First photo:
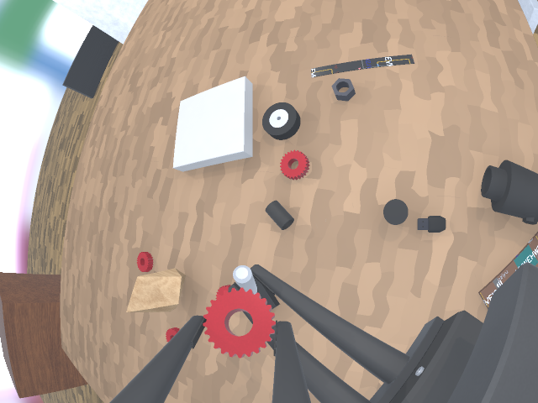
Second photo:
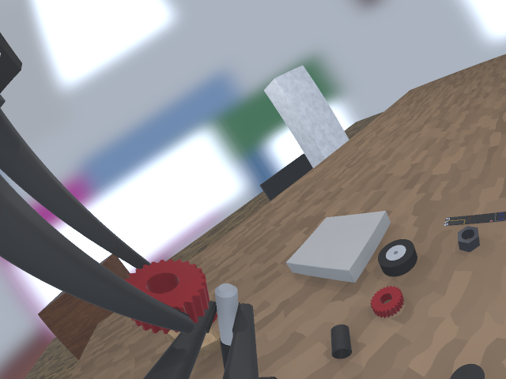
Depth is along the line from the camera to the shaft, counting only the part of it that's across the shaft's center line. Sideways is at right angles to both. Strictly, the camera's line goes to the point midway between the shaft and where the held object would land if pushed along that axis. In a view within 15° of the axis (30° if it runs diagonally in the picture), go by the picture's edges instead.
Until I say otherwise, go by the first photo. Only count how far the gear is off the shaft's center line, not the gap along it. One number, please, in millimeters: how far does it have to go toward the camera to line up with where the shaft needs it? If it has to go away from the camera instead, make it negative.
-26.7 mm
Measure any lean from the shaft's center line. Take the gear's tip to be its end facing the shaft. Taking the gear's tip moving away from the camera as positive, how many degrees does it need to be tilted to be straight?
-3°
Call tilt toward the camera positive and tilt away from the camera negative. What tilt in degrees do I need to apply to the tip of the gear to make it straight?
+3°
